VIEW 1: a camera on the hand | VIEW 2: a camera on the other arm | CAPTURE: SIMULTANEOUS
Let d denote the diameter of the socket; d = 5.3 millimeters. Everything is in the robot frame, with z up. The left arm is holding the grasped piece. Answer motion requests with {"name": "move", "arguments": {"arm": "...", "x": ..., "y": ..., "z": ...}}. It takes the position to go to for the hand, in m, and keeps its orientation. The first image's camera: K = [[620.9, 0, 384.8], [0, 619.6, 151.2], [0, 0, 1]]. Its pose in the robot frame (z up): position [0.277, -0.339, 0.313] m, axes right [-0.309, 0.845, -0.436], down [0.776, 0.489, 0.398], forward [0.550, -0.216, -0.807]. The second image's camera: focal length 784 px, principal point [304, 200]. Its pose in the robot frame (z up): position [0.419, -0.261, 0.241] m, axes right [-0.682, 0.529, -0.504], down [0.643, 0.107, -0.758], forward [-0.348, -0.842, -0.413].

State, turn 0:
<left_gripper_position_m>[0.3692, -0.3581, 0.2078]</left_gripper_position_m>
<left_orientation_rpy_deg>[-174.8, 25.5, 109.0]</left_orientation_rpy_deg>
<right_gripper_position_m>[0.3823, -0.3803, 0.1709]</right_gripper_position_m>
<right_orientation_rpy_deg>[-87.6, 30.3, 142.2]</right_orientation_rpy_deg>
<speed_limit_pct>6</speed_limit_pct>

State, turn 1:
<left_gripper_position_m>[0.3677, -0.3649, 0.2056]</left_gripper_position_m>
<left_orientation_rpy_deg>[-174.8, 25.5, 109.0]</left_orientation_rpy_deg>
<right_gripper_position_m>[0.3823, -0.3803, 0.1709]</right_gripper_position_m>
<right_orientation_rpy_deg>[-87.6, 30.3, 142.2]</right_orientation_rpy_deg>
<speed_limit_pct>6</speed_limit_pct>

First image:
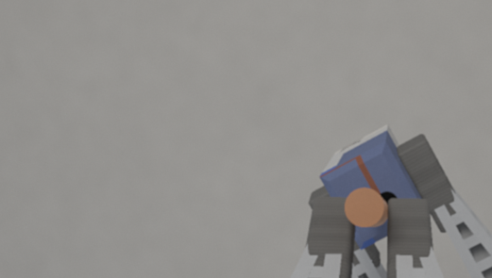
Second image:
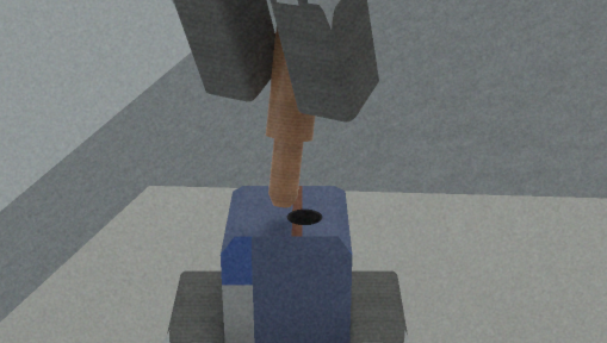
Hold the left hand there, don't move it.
{"name": "move", "arguments": {"arm": "left", "x": 0.3677, "y": -0.3649, "z": 0.2056}}

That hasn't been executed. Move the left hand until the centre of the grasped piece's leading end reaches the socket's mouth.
{"name": "move", "arguments": {"arm": "left", "x": 0.3659, "y": -0.3641, "z": 0.2017}}
